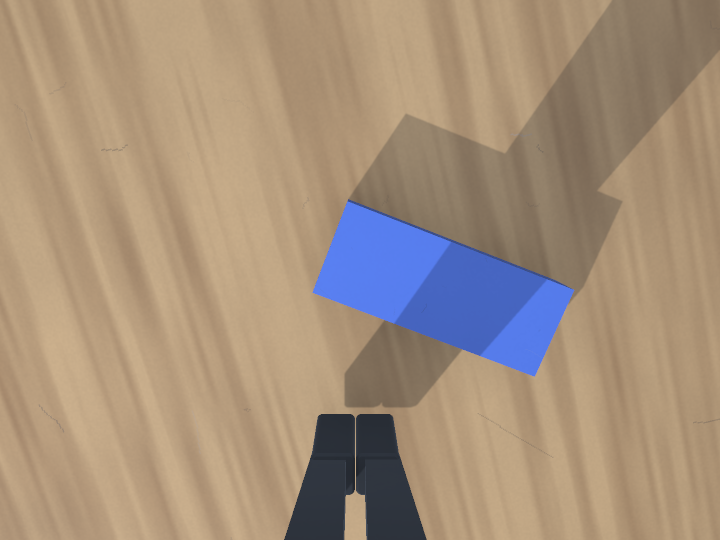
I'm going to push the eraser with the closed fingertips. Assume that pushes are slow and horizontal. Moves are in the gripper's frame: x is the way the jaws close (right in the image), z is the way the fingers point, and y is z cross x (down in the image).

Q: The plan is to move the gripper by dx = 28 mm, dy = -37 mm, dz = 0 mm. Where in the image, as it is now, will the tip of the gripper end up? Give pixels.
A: (475, 281)

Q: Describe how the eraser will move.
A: It slides, and turns counterclockwise by about 20° (seen from above).
